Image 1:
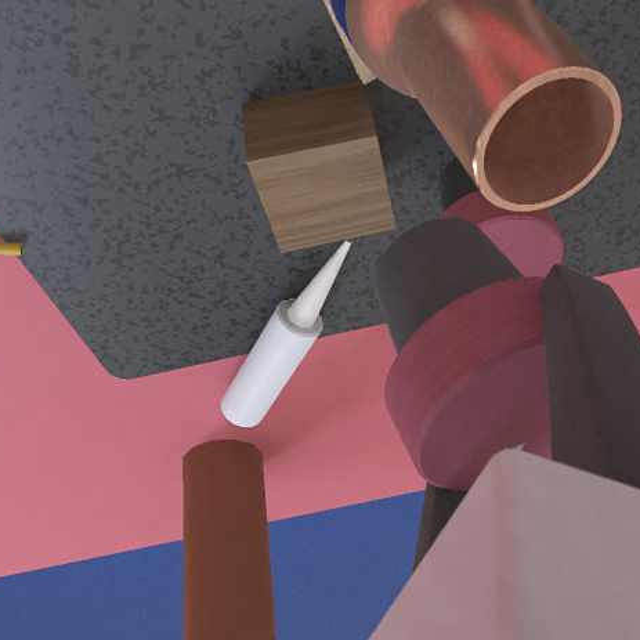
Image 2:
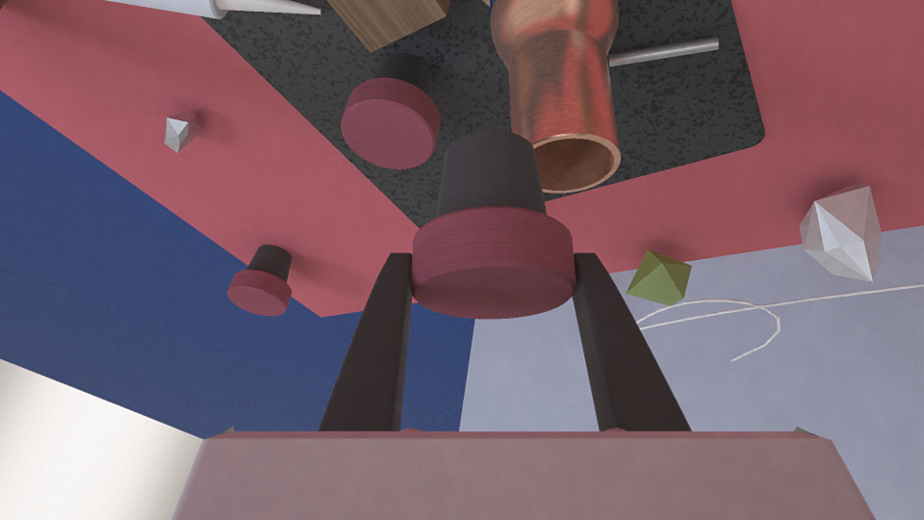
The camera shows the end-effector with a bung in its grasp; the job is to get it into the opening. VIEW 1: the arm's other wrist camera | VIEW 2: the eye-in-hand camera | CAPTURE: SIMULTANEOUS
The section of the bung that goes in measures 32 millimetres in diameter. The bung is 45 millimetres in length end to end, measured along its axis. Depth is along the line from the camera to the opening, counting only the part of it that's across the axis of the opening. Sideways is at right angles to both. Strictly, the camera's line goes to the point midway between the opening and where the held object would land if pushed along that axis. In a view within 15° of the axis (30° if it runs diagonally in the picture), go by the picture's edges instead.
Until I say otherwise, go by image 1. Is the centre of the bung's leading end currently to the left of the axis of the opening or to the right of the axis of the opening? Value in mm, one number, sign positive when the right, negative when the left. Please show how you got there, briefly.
Leading end at x=432, y=267, opening at x=549, y=145
Gap along the axis ≈ 12.3 mm
Pushed straight in, it lands at x=412, y=233
Its miss has a component of 163.5 px to the left
Scale that way ≈ 4.47 px/mm
Offset = 163.5 / 4.47 = 36.6 mm
=> -36.6

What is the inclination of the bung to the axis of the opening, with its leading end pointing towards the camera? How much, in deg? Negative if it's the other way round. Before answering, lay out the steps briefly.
If it were straight, the bung would be seen about 47° from end-on
It's seen about 48° from end-on
Its tail end leans 48 - 47 = 1° further from the camera, so its leading end points nearer to the camera
=> 1
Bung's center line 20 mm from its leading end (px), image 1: x=470, y=330
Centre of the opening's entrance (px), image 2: x=566, y=166
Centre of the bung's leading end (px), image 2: x=490, y=156
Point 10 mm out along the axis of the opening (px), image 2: x=568, y=191
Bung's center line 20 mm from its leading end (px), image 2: x=491, y=215
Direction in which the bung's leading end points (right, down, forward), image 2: [0.00, -0.92, 0.39]
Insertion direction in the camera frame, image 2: [0.00, -0.91, 0.41]
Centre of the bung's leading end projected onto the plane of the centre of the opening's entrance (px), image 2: x=489, y=123

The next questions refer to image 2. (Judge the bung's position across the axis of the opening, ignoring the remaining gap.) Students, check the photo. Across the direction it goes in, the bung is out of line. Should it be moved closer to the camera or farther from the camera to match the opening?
Farther

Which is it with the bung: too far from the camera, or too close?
Too close to the camera, 27.5 mm.
